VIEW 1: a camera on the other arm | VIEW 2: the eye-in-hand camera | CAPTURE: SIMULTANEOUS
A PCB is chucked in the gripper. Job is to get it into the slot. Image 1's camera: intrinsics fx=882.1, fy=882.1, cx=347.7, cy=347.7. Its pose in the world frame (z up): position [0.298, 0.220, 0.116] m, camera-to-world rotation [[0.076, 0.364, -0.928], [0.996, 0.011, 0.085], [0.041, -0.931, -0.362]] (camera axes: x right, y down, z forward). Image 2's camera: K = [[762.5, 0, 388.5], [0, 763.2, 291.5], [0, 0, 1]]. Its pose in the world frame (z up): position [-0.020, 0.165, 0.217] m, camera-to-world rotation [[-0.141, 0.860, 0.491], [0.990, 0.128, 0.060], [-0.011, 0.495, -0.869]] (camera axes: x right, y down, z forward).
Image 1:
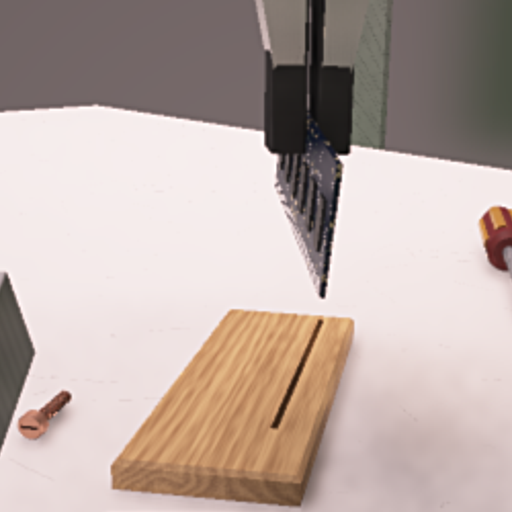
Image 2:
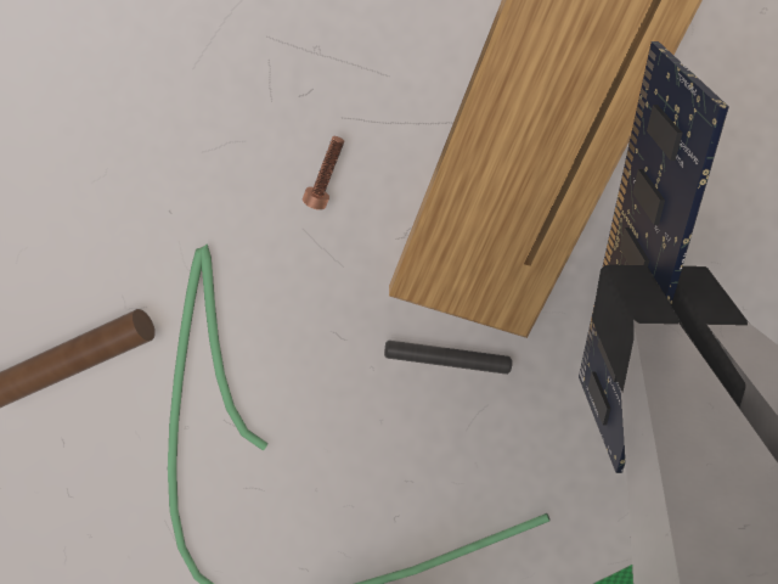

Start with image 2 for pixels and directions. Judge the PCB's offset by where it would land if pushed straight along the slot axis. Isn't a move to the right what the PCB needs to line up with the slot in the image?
Yes

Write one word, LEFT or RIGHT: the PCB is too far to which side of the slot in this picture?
LEFT

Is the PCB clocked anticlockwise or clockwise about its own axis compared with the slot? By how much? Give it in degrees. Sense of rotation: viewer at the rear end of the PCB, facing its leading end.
18 degrees anticlockwise

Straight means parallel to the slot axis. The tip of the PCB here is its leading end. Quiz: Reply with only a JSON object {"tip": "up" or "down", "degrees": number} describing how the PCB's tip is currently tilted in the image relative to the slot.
{"tip": "up", "degrees": 6}

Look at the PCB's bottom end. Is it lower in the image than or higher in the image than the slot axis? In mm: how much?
10 mm lower

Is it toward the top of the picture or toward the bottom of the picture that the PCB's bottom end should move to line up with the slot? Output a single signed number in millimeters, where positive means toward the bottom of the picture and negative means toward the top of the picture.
-10
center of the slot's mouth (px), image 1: [301, 366]
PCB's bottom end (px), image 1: [296, 234]
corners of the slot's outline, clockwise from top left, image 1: [317, 321], [323, 321], [279, 426], [271, 425]
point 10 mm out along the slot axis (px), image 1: [301, 336]
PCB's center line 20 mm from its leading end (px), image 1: [304, 166]
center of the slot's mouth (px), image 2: [593, 129]
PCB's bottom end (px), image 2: [612, 233]
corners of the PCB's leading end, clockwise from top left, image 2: [648, 52], [656, 52], [585, 370], [579, 370]
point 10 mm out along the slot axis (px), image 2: [601, 141]
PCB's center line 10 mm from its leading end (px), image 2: [625, 256]
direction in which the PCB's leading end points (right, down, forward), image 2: [-0.06, -0.59, 0.81]
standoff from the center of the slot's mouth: 46 mm
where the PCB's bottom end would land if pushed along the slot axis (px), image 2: [573, 165]
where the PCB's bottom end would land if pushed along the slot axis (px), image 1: [293, 379]

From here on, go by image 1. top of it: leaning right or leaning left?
right

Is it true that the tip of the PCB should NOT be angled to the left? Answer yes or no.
yes
